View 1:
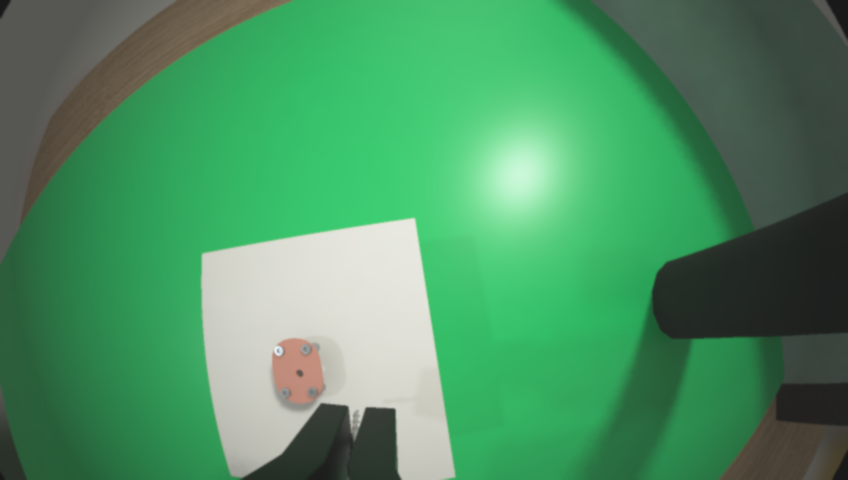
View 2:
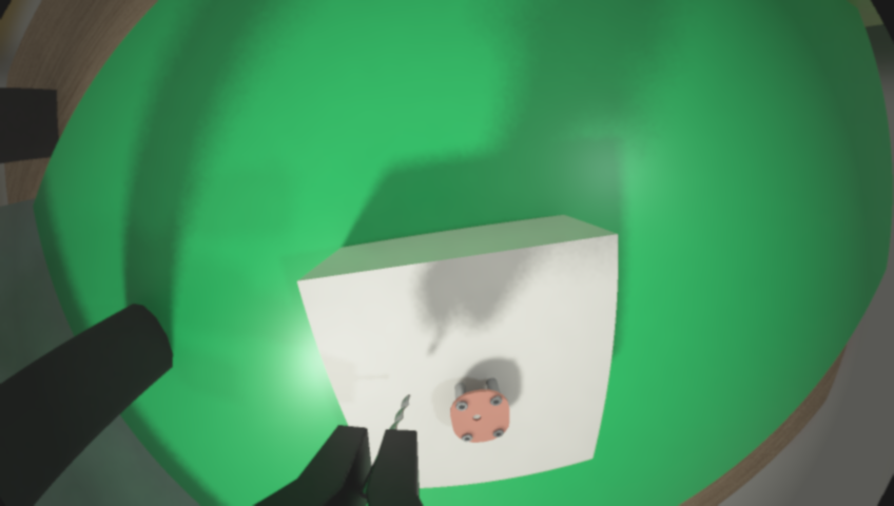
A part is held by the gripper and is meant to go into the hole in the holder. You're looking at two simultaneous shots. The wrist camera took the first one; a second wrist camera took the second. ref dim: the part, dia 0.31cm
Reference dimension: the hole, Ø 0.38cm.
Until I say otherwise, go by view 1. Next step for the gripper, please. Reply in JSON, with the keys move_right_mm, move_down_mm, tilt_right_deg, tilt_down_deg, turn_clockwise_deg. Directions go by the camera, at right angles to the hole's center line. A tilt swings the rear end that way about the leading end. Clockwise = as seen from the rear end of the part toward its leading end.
{"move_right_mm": -27.8, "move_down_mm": -15.1, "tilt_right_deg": -10, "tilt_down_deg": 0, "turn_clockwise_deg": 0}
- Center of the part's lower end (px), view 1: (356,412)
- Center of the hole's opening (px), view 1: (299,373)
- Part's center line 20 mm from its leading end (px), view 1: (356,428)
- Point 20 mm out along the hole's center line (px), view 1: (280,380)
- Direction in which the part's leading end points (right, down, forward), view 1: [-0.18, 0.25, 0.95]
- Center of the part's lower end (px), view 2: (408,396)
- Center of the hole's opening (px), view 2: (476,417)
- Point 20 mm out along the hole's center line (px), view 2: (481,452)
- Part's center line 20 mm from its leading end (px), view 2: (392,431)
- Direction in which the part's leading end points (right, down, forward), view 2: [0.18, -0.25, 0.95]
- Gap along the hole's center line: 3.1 mm
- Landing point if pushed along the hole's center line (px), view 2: (409,391)
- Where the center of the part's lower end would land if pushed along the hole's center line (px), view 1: (358,410)
